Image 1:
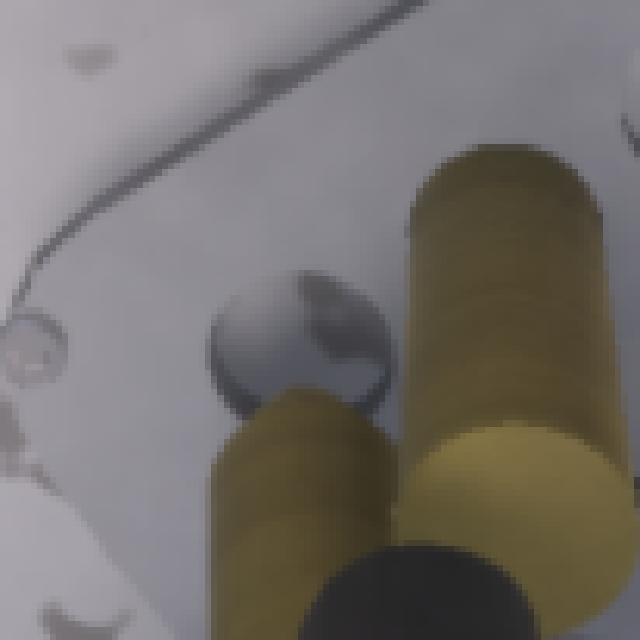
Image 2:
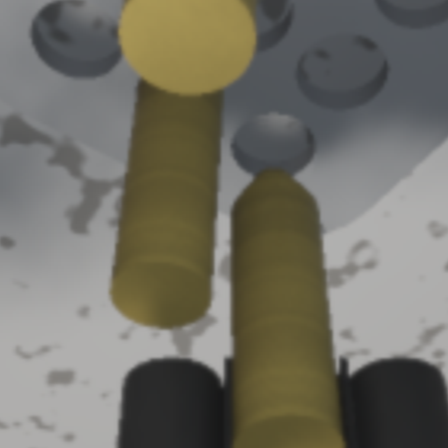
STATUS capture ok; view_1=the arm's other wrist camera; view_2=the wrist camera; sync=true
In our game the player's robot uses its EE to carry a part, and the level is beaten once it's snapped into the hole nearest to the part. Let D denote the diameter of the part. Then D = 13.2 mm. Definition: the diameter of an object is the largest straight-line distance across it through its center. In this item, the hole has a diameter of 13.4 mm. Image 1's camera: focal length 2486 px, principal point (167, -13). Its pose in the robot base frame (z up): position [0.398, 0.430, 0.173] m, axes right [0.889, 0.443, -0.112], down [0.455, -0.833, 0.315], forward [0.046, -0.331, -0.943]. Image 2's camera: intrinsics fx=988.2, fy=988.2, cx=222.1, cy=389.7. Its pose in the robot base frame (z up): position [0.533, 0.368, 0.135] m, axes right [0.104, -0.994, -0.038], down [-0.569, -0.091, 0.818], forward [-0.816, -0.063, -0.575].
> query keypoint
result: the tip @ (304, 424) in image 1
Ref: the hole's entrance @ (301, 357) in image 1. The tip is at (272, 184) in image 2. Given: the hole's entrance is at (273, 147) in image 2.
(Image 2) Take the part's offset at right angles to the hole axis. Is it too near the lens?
Yes
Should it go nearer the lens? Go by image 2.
No
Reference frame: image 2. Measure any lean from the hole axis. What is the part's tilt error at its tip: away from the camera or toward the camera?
The tip is off by 7° away from the camera.
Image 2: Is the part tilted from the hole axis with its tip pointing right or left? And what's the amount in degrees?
left, 2°
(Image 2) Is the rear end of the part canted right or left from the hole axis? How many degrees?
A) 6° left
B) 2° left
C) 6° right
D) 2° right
D
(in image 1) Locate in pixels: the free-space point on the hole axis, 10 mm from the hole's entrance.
(292, 425)
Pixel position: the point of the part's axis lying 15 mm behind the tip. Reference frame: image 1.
(314, 557)
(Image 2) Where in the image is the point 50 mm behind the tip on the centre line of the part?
(287, 436)
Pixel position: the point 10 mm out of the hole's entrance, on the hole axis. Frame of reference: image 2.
(272, 192)
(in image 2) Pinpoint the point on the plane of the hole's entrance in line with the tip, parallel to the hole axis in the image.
(273, 143)
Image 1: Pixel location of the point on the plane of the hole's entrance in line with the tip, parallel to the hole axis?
(312, 361)
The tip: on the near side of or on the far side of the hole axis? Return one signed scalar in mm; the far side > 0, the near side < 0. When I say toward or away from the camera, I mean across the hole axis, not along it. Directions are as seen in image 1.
0.2
